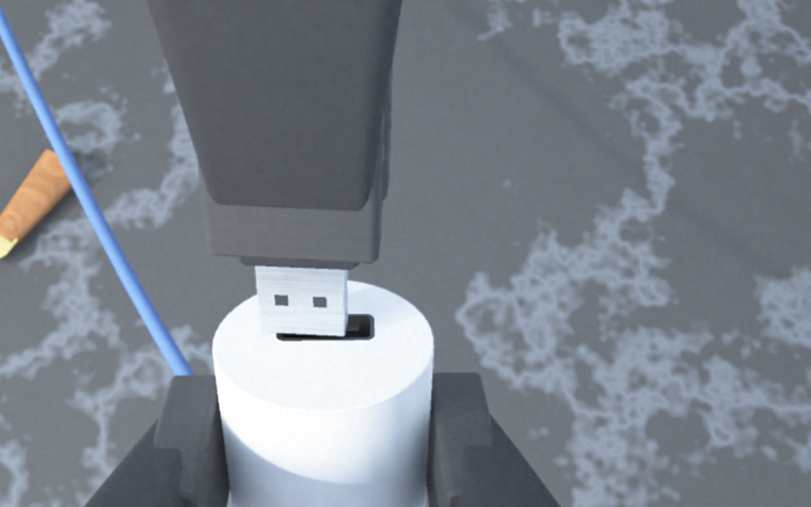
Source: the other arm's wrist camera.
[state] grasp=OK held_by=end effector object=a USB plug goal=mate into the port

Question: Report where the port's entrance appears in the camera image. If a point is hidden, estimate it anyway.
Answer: (325, 327)
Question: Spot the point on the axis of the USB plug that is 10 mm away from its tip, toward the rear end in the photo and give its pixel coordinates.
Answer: (301, 265)
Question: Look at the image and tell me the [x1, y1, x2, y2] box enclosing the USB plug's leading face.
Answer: [260, 314, 348, 337]
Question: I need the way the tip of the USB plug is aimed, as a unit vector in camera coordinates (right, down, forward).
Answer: [0.02, 0.84, 0.54]
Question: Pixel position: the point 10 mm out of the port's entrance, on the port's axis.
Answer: (323, 267)
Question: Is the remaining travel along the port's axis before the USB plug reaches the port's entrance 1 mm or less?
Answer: Yes
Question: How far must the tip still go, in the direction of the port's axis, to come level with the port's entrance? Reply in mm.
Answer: 0.6 mm
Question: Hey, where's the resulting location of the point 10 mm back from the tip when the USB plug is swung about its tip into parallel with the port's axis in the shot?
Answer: (301, 265)
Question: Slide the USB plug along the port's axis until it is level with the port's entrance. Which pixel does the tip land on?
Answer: (304, 328)
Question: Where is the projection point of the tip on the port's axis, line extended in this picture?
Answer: (325, 324)
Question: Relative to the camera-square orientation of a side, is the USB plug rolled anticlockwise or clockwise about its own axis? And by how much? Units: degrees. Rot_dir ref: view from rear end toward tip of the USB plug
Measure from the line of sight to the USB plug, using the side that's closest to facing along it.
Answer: Clockwise, 10°
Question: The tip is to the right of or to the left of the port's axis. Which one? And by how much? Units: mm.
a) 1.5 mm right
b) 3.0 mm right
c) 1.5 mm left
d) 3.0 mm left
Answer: d
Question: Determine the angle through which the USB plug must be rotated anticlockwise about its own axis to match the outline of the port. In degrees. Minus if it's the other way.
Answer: 6
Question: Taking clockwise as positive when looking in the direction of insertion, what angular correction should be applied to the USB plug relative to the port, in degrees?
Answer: -6°
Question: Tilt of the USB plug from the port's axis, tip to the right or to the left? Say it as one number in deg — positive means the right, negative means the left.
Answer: 0
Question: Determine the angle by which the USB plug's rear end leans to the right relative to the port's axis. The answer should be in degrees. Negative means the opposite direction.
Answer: 0
